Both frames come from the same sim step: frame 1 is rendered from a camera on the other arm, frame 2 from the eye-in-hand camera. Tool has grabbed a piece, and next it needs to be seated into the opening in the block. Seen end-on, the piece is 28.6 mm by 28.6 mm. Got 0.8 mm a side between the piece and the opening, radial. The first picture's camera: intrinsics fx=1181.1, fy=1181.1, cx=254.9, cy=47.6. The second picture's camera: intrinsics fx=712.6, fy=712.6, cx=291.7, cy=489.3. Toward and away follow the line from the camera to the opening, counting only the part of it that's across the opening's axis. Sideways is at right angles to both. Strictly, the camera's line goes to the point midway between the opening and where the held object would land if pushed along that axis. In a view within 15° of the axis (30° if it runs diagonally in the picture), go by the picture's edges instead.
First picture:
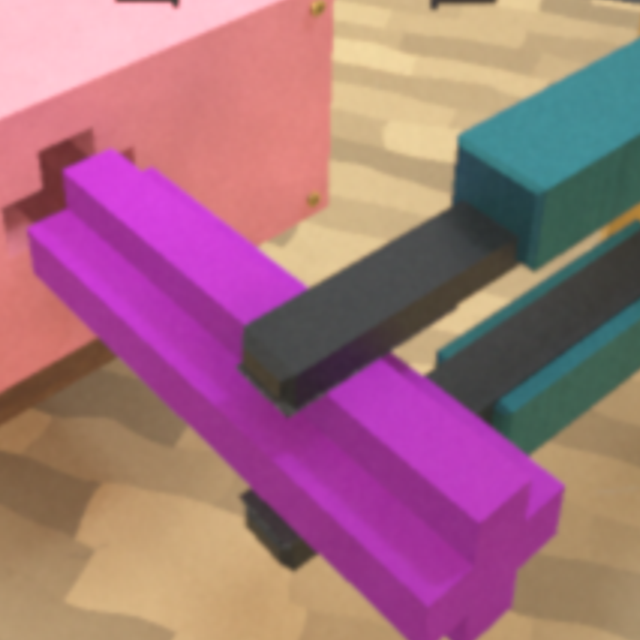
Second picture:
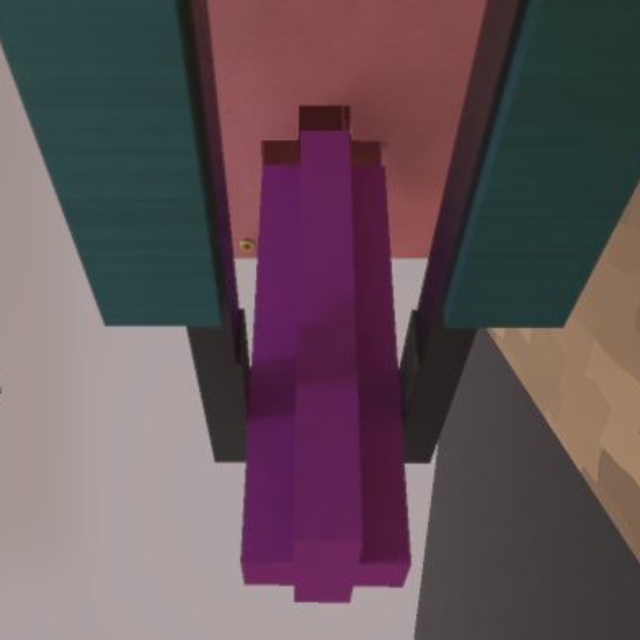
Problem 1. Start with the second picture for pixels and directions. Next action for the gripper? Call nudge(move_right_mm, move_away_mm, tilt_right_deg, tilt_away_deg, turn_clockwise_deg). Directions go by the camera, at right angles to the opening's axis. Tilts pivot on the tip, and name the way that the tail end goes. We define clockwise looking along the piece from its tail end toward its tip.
nudge(0.3, 0.0, 0, 0, 0)
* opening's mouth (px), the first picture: [72, 200]
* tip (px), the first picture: [93, 218]
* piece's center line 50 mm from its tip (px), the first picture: [262, 364]
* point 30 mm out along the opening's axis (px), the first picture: [162, 280]
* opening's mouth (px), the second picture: [323, 163]
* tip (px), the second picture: [322, 185]
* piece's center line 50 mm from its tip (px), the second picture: [323, 349]
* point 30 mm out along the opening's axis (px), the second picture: [325, 253]
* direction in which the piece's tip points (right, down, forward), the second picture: [0.02, -0.88, 0.47]
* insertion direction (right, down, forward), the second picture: [0.01, -0.88, 0.47]
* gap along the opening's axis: 8 mm
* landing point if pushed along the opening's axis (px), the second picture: [322, 163]
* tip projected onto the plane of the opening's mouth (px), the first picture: [72, 199]
